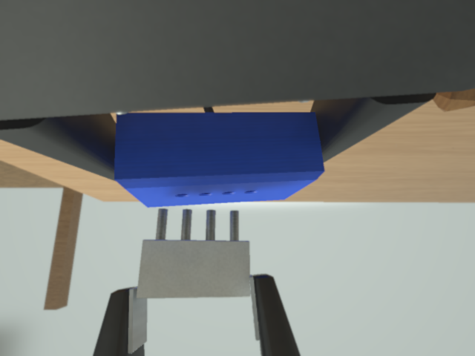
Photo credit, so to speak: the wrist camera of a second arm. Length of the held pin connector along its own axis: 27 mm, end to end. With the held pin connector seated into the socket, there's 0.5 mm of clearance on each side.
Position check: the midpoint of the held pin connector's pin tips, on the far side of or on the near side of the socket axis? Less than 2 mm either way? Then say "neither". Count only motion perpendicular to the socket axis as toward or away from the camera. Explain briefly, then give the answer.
Leading end at (199, 210), socket at (217, 193)
Gap along the axis ≈ 5.4 mm
Pushed straight in, it lands at (198, 194)
Its miss has a component of 0.2 px to the near side
Scale that way ≈ 0.59 px/mm
Offset = 0.2 / 0.59 = 0.3 mm
Final answer: neither
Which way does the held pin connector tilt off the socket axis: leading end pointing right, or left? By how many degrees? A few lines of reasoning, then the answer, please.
Leading end at (199, 210)
20 mm back along its center line: (196, 272)
If it were straight, that would be at (202, 271)
The difference has a component of 5.7 px left
At about 3.17 px/mm, that's 5.7 / 3.17 = 1.8 mm
Its tail end leans asin(1.8 / 20) = 5° that way, so its leading end points right
Final answer: Right, 5°
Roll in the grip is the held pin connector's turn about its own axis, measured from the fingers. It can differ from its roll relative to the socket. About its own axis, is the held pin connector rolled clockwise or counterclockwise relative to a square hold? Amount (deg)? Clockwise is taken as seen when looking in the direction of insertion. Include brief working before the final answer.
Across its leading end, its midline runs from (158, 209) to (238, 211)
Square in the fingers, that would run from (160, 210) to (238, 210)
So it's rolled about 8° clockwise
Final answer: Clockwise, 8°
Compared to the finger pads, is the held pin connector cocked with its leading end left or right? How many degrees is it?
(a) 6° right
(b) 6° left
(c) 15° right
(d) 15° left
a
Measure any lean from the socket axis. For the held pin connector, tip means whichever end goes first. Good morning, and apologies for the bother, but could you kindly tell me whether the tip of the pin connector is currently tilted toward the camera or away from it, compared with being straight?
Away
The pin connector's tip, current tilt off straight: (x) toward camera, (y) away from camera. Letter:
y
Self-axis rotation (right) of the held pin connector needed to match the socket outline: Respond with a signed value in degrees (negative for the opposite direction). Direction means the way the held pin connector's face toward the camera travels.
1
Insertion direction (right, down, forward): [-0.08, -0.97, 0.24]
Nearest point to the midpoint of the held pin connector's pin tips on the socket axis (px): (218, 209)
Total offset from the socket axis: 6.5 mm
